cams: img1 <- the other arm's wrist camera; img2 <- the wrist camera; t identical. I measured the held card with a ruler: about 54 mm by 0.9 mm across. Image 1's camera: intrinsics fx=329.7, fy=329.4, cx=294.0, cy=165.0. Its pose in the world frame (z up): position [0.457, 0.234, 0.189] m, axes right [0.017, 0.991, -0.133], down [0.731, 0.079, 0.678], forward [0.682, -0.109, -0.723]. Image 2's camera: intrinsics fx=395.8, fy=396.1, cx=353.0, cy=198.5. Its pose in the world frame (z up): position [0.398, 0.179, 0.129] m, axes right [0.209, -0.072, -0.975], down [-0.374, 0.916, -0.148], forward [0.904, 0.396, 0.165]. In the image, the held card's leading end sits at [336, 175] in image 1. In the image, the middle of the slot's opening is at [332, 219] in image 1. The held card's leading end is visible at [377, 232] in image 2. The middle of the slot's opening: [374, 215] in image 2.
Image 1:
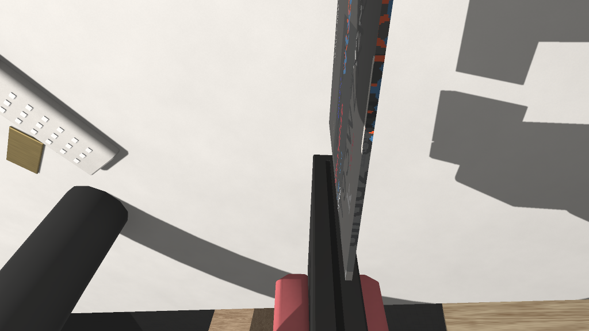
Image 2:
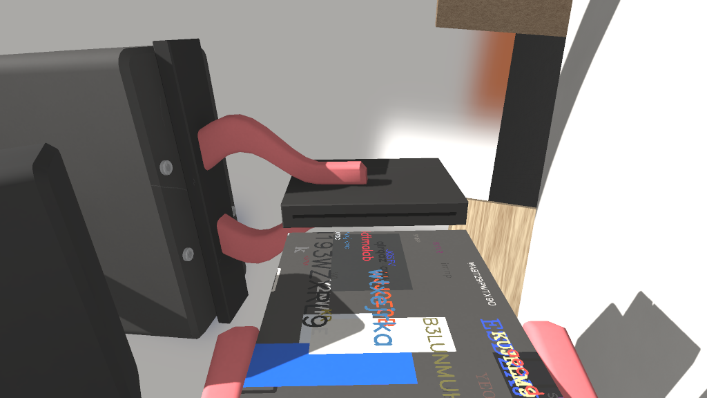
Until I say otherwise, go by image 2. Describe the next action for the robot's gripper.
It's lined up and straight, so push it straight in.
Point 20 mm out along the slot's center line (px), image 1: [339, 138]
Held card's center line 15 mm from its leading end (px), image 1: [342, 105]
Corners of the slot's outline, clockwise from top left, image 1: [325, 161], [330, 161], [345, 330], [336, 329]
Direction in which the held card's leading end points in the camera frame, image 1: [-0.01, 0.86, 0.50]
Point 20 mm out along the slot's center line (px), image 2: [379, 245]
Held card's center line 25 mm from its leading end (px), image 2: [383, 280]
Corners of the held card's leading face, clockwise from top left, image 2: [292, 232], [461, 229], [460, 232], [293, 234]
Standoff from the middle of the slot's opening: 12 mm
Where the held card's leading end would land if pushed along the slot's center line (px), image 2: [374, 215]
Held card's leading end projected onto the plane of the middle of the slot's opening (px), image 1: [332, 219]
